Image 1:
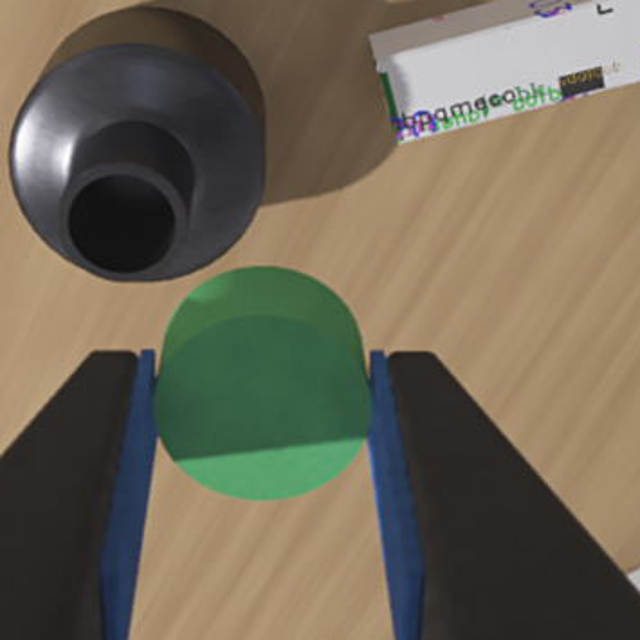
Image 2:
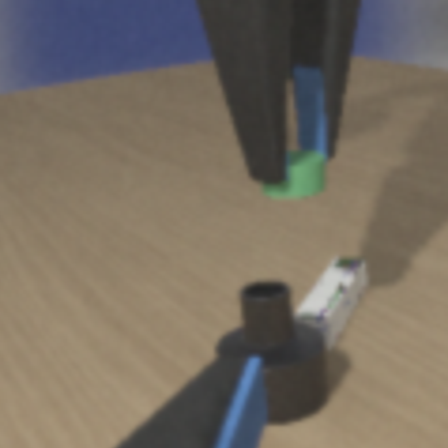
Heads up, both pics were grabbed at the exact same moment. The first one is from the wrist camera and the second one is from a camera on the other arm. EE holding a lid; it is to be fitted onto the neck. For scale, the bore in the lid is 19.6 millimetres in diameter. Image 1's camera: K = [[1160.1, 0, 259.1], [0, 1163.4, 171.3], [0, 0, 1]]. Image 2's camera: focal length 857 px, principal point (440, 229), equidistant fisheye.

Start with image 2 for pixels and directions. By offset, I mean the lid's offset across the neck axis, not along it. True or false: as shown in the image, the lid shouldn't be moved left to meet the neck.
False
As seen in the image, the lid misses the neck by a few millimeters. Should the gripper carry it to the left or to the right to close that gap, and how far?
To the left, 13.5 mm
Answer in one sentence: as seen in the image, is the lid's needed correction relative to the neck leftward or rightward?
Its needed correction is leftward.
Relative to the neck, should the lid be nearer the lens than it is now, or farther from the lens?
Nearer
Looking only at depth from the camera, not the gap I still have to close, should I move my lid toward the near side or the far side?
Toward the near side.
